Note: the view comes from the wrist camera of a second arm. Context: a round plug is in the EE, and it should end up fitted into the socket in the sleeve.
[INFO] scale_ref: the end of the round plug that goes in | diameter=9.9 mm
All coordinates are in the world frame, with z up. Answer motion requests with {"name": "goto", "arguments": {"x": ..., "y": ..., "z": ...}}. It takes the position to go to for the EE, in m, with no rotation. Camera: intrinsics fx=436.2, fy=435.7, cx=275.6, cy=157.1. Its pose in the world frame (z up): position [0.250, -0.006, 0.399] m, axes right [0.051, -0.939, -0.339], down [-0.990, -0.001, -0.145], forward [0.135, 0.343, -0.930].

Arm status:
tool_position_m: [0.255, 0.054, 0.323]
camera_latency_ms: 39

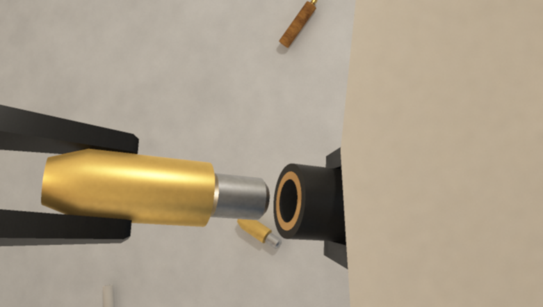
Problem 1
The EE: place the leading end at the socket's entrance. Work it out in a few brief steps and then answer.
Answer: Now at [0.255, 0.054, 0.323]
Move by [0.000, -0.005, -0.004]
x: 0.255 + 0.000 = 0.255
y: 0.054 - 0.005 = 0.049
z: 0.323 - 0.004 = 0.319
Answer: {"name": "goto", "arguments": {"x": 0.255, "y": 0.049, "z": 0.319}}
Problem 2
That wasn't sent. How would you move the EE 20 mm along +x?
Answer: {"name": "goto", "arguments": {"x": 0.275, "y": 0.054, "z": 0.323}}
